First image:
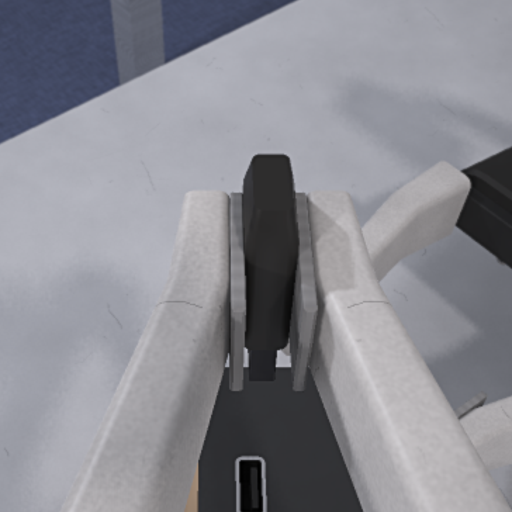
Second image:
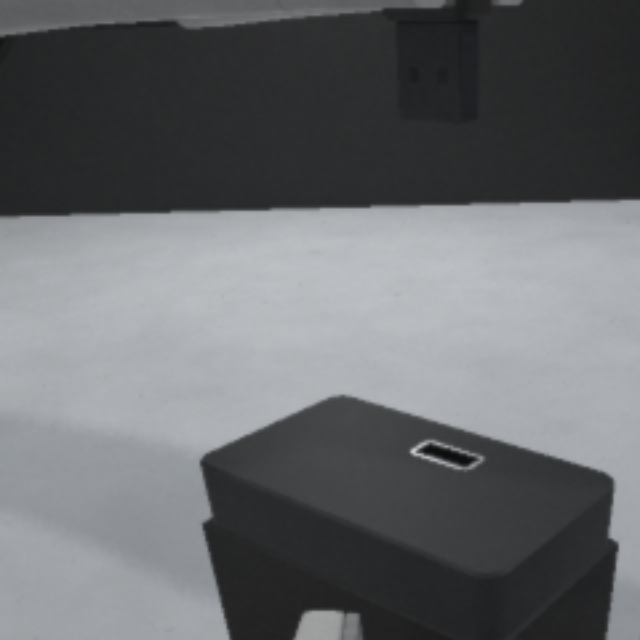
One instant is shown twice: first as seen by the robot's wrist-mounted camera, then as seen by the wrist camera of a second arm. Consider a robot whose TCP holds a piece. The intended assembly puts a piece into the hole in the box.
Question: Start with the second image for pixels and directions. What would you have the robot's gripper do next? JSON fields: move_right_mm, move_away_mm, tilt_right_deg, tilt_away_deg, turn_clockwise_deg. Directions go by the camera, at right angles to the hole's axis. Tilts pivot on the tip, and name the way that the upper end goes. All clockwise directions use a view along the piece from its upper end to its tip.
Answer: {"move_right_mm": 0.1, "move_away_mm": 0.0, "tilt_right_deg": 0, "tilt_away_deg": 0, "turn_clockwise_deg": 0}

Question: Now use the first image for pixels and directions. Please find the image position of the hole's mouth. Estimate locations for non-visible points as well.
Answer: (250, 486)

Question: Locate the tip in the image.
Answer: (260, 352)

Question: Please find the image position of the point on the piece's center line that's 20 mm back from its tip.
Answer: (265, 283)

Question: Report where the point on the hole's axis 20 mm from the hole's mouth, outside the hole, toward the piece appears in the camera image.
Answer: (253, 444)

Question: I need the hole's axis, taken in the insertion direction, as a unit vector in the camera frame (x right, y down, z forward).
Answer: [0.00, 0.68, 0.74]

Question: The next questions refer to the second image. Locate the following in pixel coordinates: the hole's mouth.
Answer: (447, 455)

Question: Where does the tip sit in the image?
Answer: (438, 120)

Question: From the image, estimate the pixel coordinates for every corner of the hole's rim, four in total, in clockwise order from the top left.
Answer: (413, 451), (429, 442), (481, 458), (465, 468)

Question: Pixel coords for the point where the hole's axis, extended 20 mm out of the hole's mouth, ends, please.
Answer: (444, 351)

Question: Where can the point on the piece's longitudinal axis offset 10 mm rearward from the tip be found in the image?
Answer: (437, 37)

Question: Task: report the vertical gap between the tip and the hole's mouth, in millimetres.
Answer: 54.9

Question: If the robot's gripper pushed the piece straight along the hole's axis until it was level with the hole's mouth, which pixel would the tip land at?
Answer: (446, 455)

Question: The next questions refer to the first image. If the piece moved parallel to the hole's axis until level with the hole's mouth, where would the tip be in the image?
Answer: (251, 486)
